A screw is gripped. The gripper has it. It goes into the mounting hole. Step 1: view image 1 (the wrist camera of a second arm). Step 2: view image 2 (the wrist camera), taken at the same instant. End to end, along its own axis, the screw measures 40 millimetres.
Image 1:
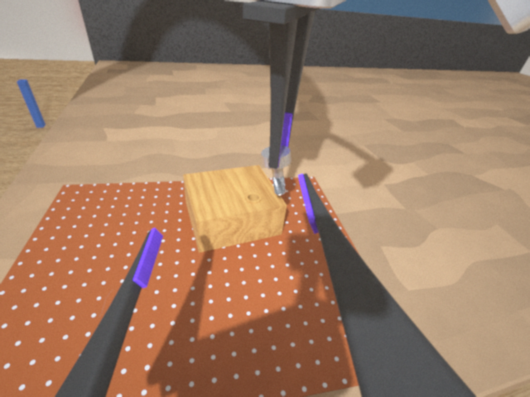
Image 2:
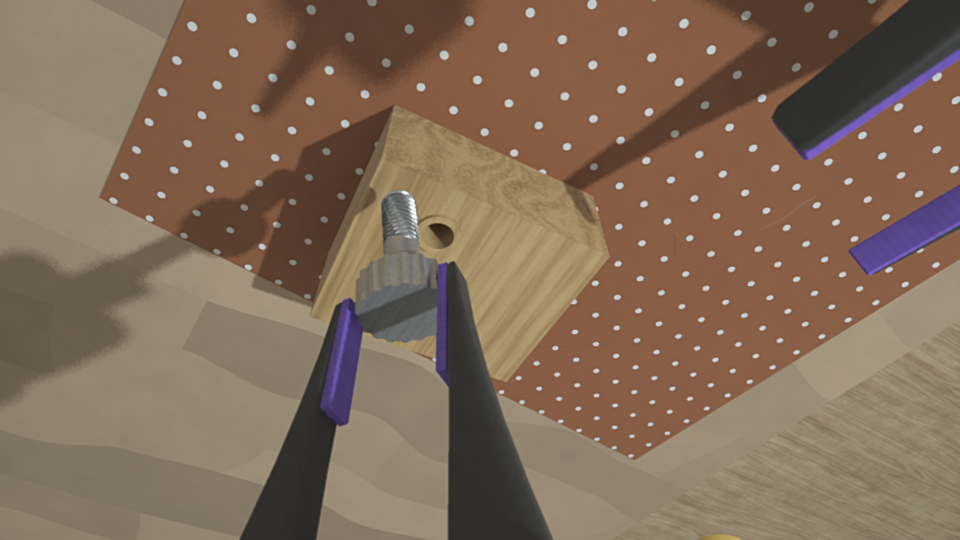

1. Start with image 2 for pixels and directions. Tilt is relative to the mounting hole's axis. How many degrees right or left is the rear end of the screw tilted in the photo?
9° right.

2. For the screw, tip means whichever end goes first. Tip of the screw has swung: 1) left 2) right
1

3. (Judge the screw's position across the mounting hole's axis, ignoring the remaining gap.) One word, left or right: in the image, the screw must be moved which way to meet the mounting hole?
right

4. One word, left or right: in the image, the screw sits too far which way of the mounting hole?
left

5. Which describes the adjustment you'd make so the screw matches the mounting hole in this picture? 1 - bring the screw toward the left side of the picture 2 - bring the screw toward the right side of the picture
2

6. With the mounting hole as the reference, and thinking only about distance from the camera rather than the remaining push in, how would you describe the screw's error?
Closer to the camera than the target

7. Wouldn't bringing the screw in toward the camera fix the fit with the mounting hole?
No

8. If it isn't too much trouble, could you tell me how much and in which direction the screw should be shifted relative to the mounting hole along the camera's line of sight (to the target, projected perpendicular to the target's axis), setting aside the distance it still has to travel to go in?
20.3 mm away from the camera

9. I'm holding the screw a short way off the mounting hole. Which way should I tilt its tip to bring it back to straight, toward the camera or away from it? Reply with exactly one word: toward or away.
away

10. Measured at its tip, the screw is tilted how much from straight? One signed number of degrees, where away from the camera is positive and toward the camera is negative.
-8°

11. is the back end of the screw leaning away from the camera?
yes
